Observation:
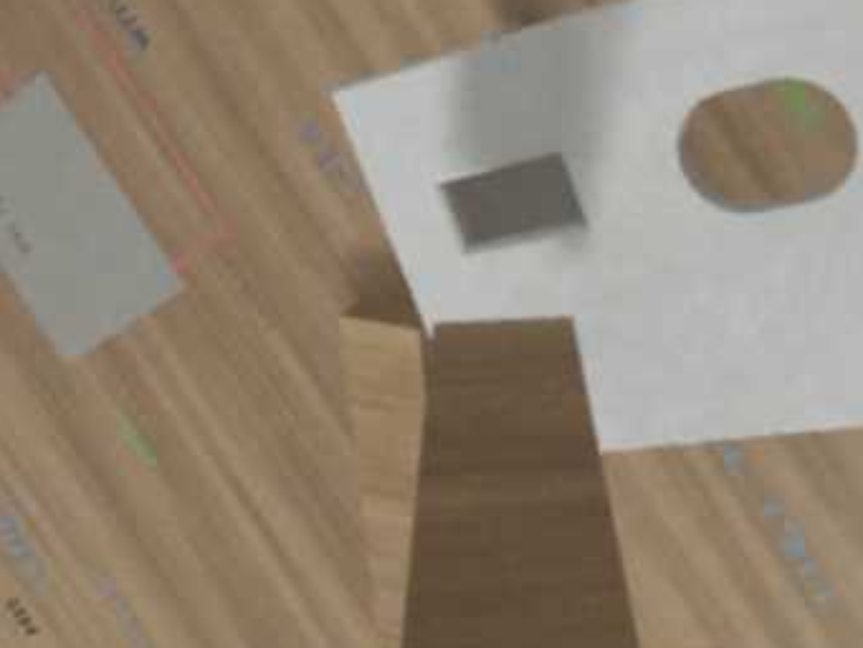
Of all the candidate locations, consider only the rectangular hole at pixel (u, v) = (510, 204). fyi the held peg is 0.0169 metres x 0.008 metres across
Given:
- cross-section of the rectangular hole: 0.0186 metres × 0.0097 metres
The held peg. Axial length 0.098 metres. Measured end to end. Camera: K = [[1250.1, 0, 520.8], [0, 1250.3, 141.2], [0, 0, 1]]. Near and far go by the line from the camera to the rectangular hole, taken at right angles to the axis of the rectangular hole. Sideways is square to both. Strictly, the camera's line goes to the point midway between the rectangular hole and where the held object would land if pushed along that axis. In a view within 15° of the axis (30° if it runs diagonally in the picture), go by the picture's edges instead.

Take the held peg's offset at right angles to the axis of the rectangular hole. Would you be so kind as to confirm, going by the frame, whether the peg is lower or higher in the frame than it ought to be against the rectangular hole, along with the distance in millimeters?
Lower, 13 mm
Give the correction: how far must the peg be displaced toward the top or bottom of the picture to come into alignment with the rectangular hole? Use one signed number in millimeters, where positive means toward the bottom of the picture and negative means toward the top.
-13 mm
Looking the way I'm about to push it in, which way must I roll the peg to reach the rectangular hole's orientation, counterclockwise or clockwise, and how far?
Counterclockwise, 18.8°.
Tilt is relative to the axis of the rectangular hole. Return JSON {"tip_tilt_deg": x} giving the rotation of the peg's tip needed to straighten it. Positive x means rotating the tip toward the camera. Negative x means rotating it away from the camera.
{"tip_tilt_deg": 25.2}
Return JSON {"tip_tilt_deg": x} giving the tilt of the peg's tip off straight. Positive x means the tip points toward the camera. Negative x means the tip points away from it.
{"tip_tilt_deg": -25.2}
